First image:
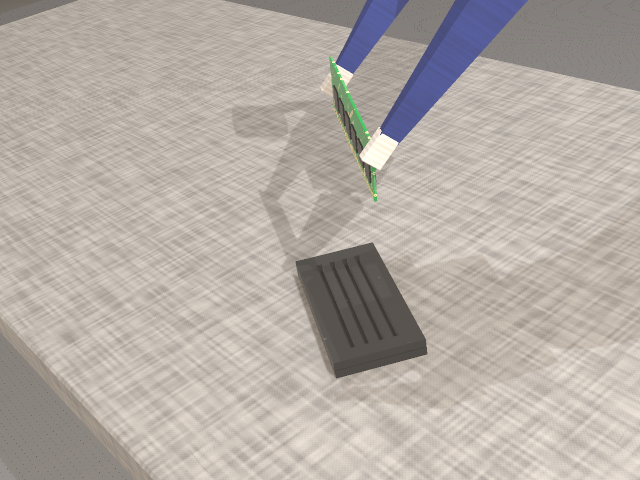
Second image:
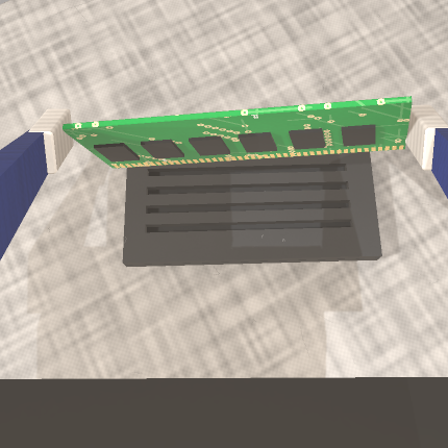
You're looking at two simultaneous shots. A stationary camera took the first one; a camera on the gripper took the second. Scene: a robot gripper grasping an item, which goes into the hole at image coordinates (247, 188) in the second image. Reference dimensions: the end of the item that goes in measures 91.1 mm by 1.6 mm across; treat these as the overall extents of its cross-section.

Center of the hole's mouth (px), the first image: [348, 299]
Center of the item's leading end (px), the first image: [354, 153]
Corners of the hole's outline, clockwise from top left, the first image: [329, 262], [334, 261], [370, 342], [364, 343]
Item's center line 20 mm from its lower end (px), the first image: [351, 124]
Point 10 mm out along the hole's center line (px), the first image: [346, 286]
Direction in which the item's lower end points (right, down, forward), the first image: [0.10, 0.74, 0.67]
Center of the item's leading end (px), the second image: [252, 156]
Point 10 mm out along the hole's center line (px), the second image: [247, 182]
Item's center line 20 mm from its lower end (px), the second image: [240, 136]
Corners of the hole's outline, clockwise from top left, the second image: [147, 186], [347, 181], [347, 189], [147, 194]
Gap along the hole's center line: 98.1 mm
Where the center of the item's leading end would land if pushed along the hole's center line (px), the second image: [249, 225]
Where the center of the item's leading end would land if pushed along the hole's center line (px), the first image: [374, 292]
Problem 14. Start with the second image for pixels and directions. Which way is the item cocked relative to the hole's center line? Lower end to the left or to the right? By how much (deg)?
11° right
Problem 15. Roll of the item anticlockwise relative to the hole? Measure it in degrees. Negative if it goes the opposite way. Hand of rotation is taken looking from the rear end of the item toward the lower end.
-1
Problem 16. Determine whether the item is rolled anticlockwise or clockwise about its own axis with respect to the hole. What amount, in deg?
1° clockwise
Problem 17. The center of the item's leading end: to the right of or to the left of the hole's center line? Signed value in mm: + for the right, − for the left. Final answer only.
0.6
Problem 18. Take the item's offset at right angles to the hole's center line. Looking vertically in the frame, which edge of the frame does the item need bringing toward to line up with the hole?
The top edge
